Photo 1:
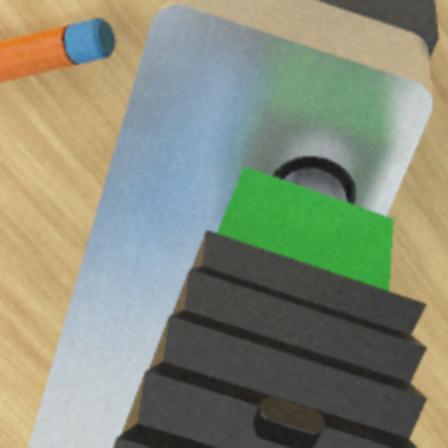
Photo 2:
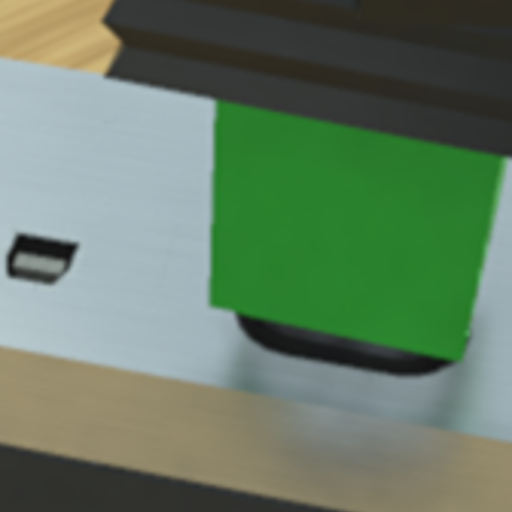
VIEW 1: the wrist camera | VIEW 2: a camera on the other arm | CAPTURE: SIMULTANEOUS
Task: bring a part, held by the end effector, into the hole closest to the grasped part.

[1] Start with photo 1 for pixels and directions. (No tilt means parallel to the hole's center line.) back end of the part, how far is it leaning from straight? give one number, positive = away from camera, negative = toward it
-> -2°

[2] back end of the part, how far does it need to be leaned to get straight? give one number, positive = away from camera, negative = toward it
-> +2°

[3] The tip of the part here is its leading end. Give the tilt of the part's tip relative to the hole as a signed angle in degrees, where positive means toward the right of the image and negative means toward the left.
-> +2°

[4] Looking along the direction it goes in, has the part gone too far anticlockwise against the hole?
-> No

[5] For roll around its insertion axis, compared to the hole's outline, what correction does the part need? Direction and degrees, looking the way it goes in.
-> Counterclockwise 2°

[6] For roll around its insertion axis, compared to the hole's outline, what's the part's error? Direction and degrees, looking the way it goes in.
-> Clockwise 2°
